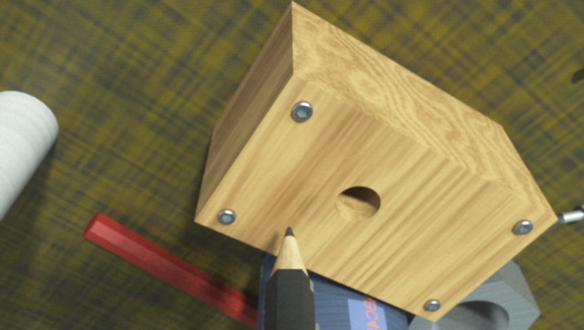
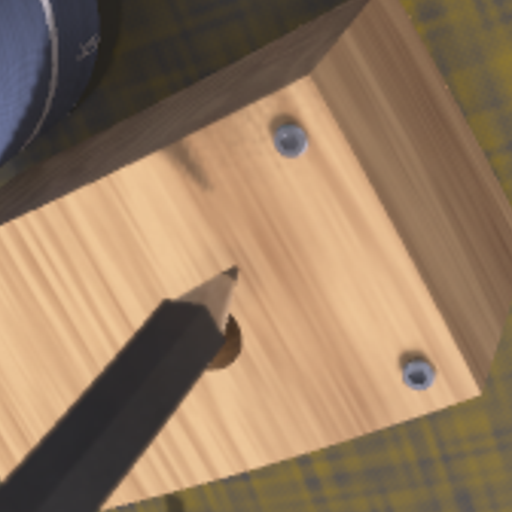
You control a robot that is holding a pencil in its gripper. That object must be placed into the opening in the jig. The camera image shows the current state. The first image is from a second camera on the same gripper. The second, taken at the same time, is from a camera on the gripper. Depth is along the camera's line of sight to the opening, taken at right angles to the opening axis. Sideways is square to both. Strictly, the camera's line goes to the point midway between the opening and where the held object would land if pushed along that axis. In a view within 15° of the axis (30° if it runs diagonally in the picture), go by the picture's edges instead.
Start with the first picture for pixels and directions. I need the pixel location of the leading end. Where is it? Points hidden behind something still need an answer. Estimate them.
[289, 228]

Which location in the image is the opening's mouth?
[357, 204]

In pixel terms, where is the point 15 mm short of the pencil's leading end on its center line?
[289, 283]

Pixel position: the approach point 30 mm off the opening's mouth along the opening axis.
[375, 315]

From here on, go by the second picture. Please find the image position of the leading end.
[235, 269]

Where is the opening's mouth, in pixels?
[202, 335]

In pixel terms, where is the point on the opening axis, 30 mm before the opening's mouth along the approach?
[95, 472]

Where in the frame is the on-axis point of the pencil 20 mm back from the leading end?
[165, 359]

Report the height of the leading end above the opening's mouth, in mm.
7

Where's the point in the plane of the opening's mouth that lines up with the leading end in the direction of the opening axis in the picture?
[255, 242]

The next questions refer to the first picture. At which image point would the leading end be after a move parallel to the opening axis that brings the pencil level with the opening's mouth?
[289, 206]

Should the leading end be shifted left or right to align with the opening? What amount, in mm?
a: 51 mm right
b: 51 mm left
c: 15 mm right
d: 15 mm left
c

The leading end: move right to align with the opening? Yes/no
Yes
